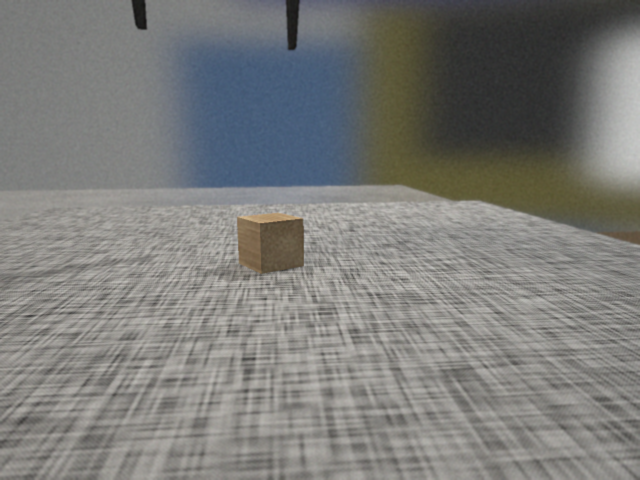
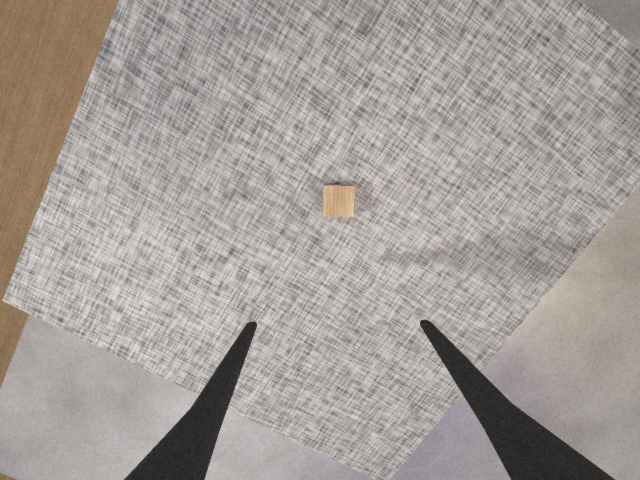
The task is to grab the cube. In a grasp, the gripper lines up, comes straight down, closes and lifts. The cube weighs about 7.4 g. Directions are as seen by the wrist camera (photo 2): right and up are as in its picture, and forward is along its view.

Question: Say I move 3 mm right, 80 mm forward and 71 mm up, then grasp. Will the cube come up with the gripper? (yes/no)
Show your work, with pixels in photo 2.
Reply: Open fingertips: (284, 202) and (388, 201)
Their height above the table: 17 mm
Way in: clear.
The fingers overlap it by 7 mm from their tips.
Width at the pads: 22 mm
Once gripped, the pads press on it head-on.
Weight: about 7.4 g
Center of mass: (337, 199), 1 mm horizontally from the middle of where it's gripped
The pads can hold that.
Answer: yes

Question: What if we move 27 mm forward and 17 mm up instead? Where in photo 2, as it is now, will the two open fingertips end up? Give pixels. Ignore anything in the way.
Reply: (267, 282) and (403, 281)

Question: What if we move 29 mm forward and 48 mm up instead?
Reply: (267, 230) and (402, 228)

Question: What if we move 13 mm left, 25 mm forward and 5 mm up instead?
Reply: (243, 304) and (382, 302)

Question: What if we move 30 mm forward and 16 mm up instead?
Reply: (267, 283) and (402, 282)
